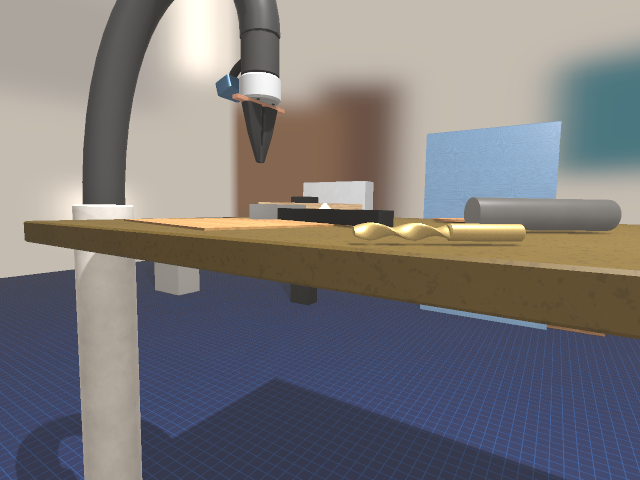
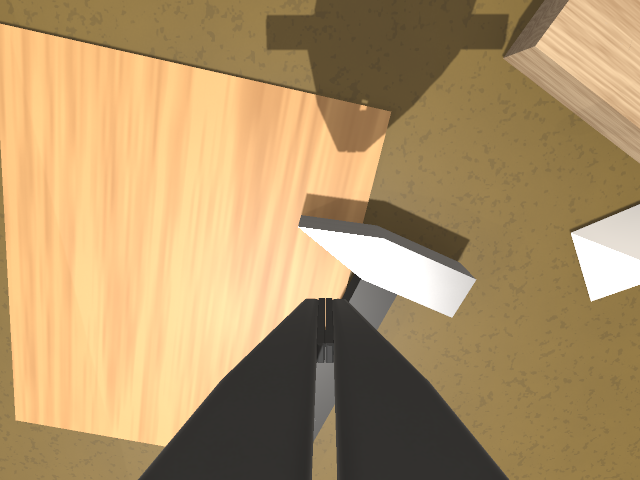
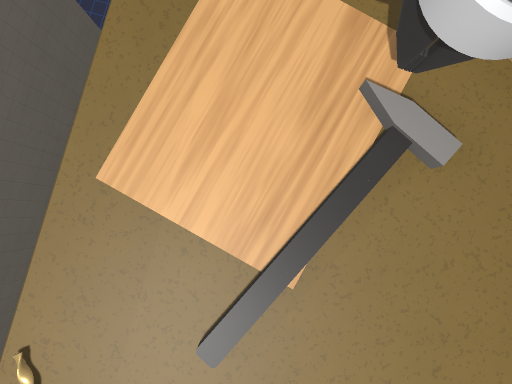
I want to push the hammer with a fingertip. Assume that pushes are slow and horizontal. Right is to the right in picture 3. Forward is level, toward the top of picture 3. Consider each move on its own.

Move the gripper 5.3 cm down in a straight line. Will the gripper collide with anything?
No.

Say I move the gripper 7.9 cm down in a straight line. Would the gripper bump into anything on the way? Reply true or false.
true

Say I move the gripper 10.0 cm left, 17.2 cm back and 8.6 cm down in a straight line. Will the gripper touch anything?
Yes

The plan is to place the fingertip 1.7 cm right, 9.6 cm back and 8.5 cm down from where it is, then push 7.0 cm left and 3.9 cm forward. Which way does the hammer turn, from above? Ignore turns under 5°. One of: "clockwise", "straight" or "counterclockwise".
clockwise

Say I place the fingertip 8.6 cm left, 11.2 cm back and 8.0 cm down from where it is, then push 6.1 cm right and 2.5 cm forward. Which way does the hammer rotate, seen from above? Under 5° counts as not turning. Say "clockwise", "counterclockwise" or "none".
counterclockwise

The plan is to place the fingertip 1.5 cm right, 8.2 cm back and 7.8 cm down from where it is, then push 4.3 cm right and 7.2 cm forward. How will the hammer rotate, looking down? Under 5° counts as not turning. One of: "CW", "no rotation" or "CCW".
CCW

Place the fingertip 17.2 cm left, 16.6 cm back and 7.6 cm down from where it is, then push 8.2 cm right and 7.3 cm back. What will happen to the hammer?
It slides, and turns counterclockwise by about 20° (seen from above).

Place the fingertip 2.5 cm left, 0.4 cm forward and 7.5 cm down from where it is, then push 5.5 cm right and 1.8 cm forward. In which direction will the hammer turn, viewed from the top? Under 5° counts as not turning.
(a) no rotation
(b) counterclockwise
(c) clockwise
c

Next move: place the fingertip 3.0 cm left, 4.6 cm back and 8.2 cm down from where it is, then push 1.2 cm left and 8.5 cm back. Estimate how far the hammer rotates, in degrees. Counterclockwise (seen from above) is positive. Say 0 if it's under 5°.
17

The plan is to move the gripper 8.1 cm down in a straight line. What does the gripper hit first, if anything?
The hammer

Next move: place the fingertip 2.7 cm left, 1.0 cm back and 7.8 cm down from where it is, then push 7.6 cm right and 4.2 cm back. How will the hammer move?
It slides, and turns clockwise by about 15° (seen from above).

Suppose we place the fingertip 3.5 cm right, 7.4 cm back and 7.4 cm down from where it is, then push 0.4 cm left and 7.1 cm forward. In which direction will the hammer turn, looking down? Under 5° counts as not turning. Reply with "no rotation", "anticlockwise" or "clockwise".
anticlockwise
